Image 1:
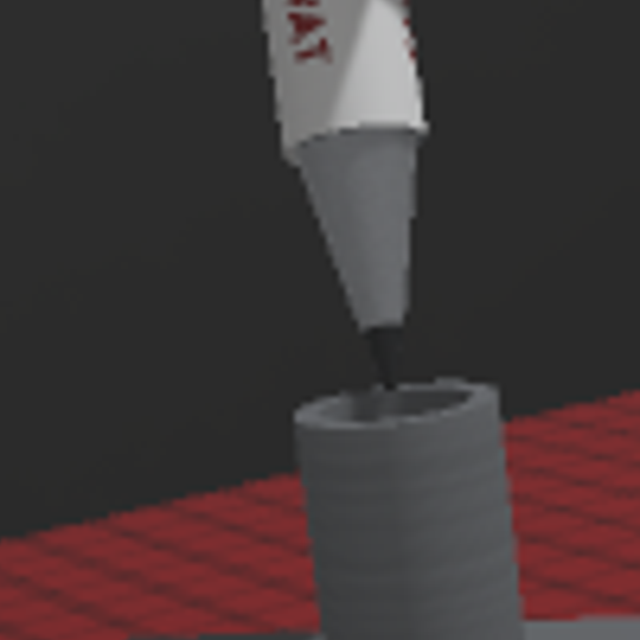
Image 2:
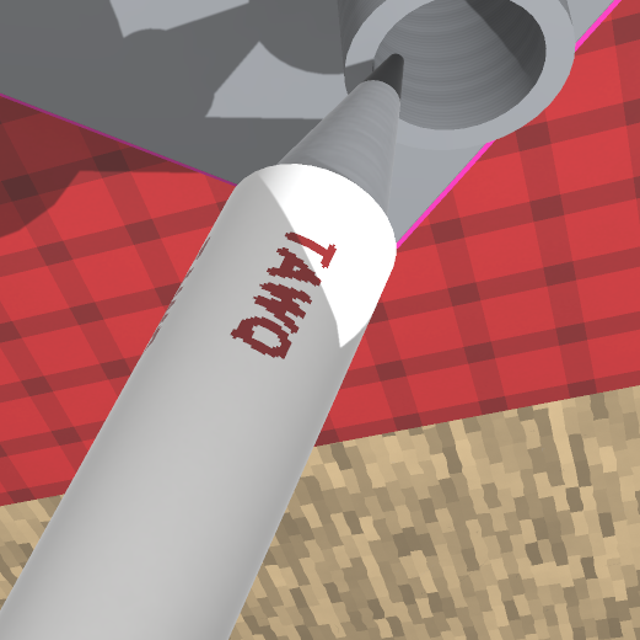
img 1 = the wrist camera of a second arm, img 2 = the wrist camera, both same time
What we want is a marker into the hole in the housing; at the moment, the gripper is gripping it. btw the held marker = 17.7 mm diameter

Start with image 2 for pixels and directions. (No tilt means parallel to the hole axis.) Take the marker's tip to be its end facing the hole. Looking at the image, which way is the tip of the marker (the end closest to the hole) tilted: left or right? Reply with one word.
right
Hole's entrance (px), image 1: (395, 404)
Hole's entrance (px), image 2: (458, 64)

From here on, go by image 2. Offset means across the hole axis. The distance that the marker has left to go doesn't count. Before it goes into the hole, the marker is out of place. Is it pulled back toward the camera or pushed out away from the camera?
Pulled back

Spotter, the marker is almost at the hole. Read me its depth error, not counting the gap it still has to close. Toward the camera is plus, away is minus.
+2.7 mm

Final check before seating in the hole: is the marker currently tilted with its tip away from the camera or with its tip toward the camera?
It is tilted with its tip 8° away from the camera.

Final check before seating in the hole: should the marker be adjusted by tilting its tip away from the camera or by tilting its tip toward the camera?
It should be adjusted by tilting its tip 8° toward the camera.
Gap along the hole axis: 0.5 mm
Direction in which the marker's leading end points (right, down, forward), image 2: [0.42, -0.71, 0.56]
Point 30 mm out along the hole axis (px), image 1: (365, 154)
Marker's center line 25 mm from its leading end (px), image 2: (326, 200)
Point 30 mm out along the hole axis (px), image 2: (489, 257)
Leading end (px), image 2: (396, 60)
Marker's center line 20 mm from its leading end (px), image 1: (368, 232)
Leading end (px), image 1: (391, 390)
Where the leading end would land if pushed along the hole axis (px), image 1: (391, 393)
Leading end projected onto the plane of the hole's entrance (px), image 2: (395, 57)

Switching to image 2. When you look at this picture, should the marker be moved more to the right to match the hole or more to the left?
right

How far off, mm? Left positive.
6.5 mm
